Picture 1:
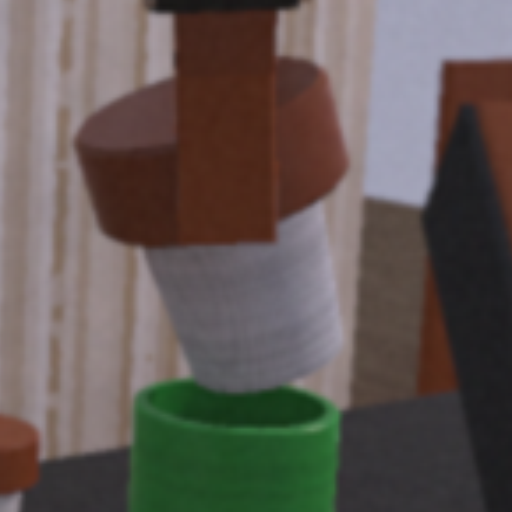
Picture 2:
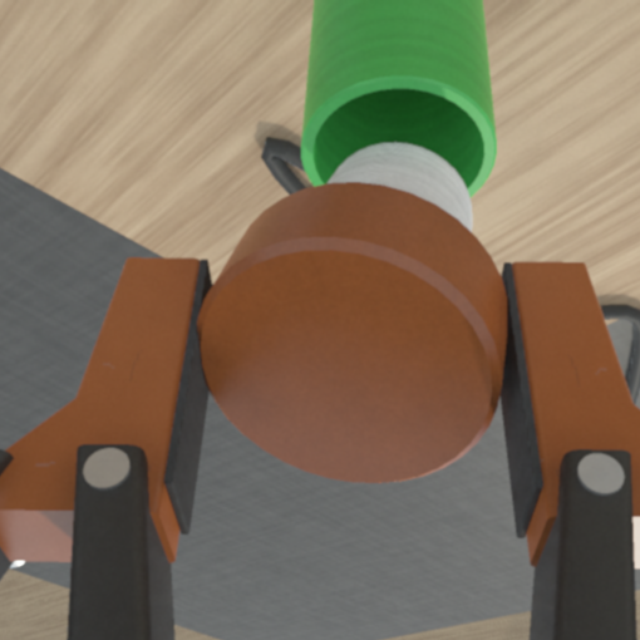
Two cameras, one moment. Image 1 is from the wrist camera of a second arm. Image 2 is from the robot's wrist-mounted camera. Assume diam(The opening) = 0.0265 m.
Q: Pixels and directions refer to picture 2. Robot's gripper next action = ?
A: Swing the held plug's back end 9 deg to the right and 18 deg away from the viewer, pivoting on its tip. Shift the held plug 4.1 mm toward the viewer. Then slide it straight in.

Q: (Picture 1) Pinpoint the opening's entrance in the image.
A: x=235, y=402

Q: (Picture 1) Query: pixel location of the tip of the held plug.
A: x=266, y=354

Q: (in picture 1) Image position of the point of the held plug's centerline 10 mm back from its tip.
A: x=250, y=294

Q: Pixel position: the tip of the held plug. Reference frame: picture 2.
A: x=398, y=211

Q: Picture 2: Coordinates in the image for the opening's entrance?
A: x=398, y=157

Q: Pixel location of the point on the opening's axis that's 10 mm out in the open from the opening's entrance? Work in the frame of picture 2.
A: x=398, y=204

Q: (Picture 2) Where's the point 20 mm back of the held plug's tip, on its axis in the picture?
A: x=374, y=282

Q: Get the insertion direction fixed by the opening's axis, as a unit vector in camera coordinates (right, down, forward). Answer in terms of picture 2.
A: [0.03, -0.82, 0.58]

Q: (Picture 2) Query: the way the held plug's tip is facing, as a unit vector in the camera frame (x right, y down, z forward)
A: [0.20, -0.59, 0.78]

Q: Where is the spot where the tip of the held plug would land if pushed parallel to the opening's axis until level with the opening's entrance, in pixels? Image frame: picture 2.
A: x=397, y=176

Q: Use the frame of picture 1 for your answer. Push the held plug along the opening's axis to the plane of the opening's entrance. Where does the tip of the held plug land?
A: x=263, y=404
